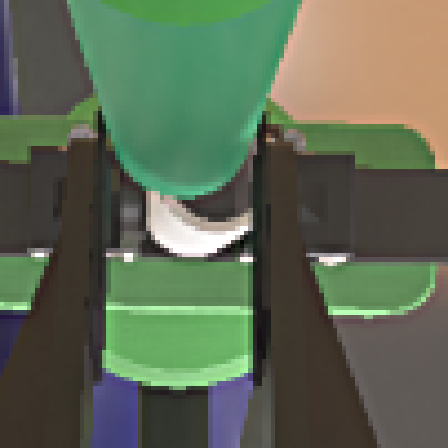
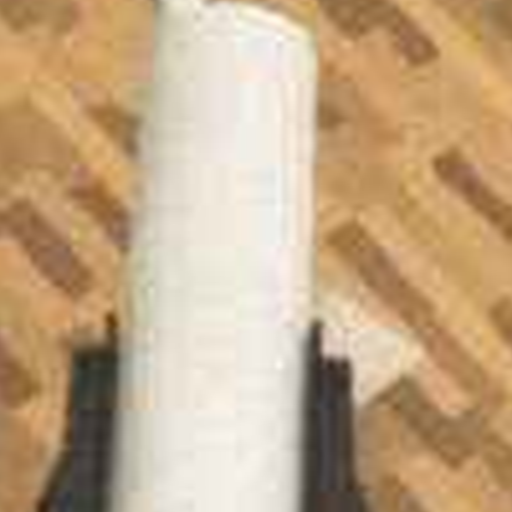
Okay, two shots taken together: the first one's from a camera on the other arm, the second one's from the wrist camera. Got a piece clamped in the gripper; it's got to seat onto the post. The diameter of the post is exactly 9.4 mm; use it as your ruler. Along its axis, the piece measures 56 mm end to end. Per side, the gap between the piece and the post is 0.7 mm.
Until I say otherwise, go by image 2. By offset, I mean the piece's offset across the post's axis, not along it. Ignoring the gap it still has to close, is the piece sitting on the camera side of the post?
Yes

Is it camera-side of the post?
Yes.

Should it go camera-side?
No.

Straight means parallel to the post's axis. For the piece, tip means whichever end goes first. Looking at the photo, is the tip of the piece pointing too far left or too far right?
It's pointing too far right.

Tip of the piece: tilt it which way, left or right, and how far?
2° to the left

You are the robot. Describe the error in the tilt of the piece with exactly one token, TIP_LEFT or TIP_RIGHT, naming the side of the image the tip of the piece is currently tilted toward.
TIP_RIGHT

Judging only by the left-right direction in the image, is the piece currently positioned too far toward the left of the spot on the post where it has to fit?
No

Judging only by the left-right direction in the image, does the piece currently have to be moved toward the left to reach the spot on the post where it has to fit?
Yes

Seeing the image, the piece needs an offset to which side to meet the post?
The left
